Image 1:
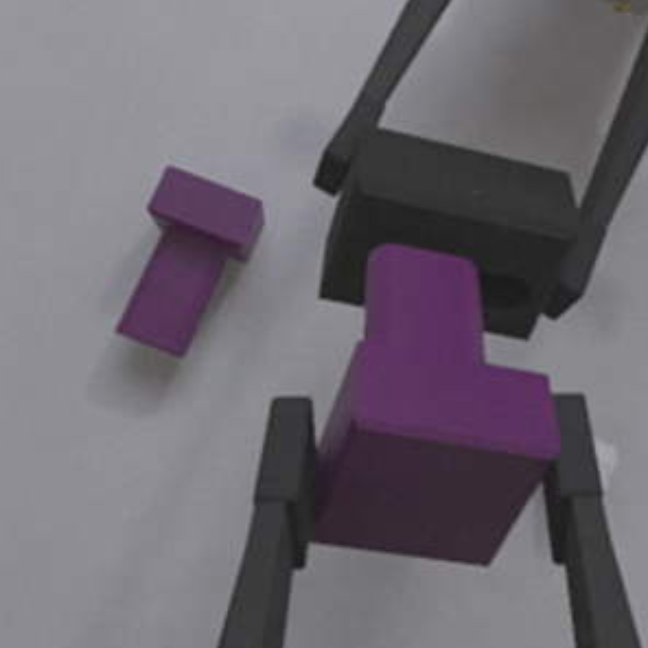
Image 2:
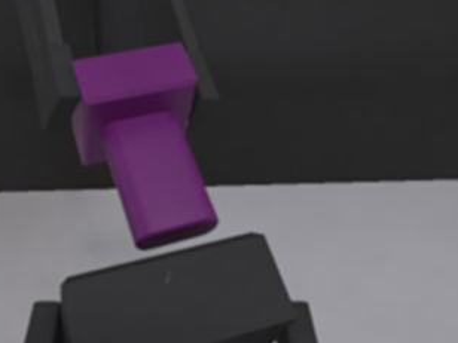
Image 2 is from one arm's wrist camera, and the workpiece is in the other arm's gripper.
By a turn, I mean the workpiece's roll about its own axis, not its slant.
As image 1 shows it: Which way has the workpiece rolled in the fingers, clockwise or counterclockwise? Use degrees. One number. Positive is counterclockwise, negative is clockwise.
-17
